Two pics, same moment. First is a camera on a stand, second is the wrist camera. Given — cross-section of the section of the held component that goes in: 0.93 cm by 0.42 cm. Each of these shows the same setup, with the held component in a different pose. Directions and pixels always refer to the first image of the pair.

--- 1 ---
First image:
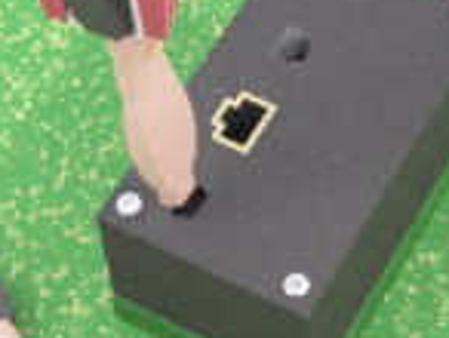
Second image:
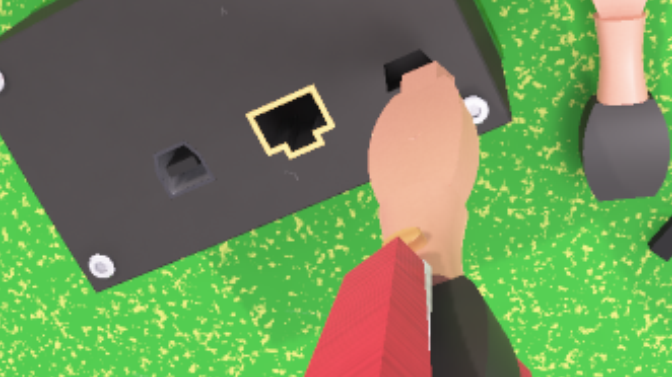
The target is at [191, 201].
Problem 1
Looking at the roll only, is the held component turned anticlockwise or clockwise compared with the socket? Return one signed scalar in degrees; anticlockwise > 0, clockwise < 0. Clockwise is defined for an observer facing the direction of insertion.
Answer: 1

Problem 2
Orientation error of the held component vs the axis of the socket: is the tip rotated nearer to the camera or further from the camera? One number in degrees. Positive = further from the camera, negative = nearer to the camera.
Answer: -9

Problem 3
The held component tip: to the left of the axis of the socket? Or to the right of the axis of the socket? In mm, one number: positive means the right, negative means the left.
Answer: -2

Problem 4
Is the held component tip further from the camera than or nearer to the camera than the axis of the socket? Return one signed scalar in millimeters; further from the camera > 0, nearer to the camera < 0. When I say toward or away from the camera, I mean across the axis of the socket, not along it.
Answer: -3

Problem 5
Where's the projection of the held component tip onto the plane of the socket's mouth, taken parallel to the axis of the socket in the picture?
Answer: [183, 213]

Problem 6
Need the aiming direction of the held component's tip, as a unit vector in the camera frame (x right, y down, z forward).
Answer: [0.15, 0.68, 0.72]

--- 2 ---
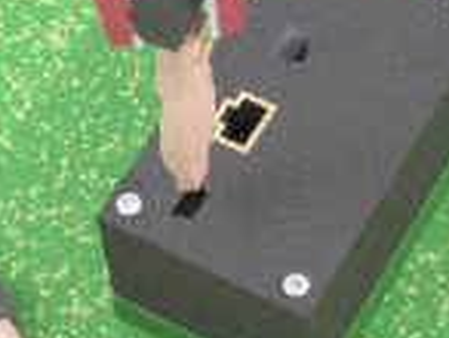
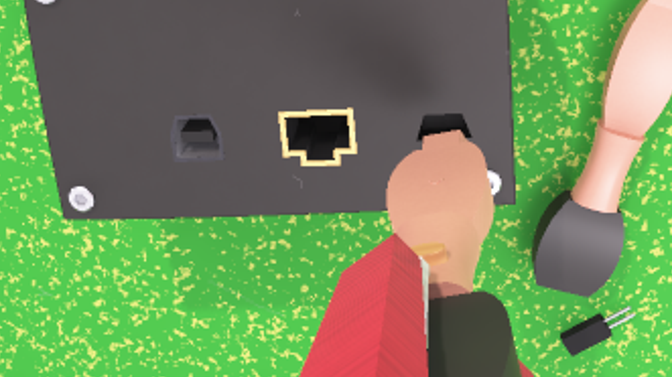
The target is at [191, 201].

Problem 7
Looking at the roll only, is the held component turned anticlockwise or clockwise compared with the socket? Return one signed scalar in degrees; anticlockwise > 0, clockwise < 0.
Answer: 9

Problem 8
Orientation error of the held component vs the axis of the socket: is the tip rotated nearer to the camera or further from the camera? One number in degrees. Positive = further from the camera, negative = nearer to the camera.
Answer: -1

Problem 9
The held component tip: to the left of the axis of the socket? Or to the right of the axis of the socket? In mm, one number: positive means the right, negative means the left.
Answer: 1

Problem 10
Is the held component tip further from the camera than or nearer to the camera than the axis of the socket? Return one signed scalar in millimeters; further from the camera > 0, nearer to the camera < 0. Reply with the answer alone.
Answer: -1

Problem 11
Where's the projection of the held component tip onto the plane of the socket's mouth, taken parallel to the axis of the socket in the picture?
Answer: [198, 206]

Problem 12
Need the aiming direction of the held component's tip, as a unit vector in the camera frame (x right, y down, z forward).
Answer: [0.02, 0.59, 0.81]

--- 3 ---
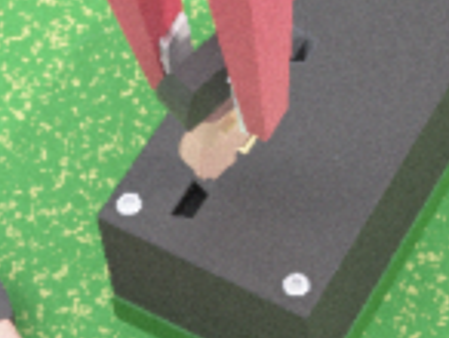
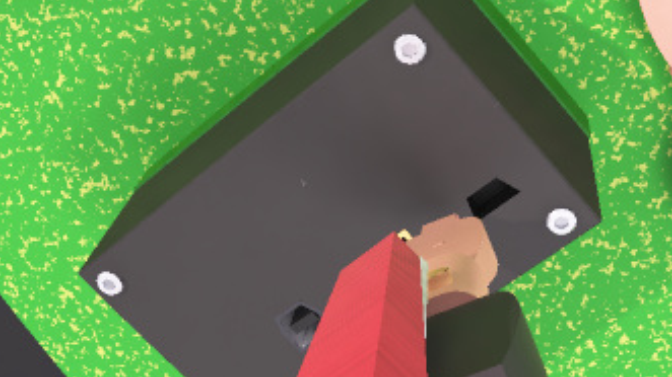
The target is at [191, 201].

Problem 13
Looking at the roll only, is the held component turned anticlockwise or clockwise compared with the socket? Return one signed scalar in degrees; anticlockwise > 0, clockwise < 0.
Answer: -18

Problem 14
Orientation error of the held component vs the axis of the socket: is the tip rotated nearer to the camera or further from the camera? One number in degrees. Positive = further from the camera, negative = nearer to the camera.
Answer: 17

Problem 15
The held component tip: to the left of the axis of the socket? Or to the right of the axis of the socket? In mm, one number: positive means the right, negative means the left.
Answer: 7

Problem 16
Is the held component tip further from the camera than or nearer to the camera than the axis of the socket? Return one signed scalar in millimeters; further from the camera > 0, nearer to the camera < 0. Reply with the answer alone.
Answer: 5

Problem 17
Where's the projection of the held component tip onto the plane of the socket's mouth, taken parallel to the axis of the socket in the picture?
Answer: [220, 179]

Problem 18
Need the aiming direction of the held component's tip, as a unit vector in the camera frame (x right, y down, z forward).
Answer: [-0.02, 0.31, 0.95]

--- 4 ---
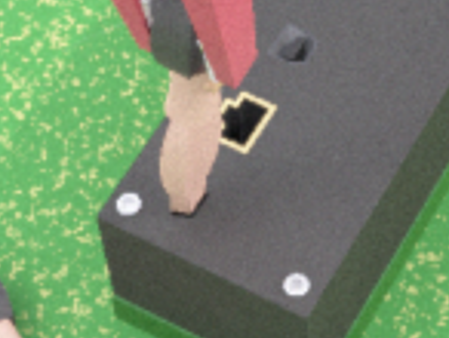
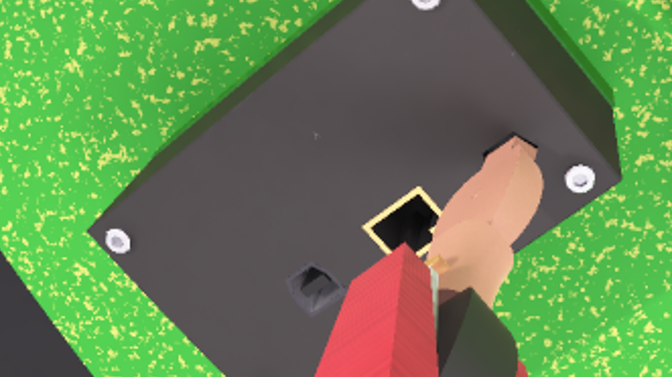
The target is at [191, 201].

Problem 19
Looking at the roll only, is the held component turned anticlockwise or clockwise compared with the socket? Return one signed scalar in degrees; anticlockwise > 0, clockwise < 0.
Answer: 0

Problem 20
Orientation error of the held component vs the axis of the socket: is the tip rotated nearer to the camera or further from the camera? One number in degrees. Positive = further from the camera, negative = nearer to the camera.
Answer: -1

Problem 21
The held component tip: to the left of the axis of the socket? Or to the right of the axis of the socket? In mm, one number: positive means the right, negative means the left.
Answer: 0

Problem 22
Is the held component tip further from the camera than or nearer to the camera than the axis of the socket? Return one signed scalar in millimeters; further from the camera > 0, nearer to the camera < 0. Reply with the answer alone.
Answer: -1

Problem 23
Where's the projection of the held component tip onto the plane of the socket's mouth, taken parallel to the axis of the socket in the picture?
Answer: [190, 207]

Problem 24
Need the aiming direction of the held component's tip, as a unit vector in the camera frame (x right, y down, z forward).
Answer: [-0.06, 0.59, 0.81]
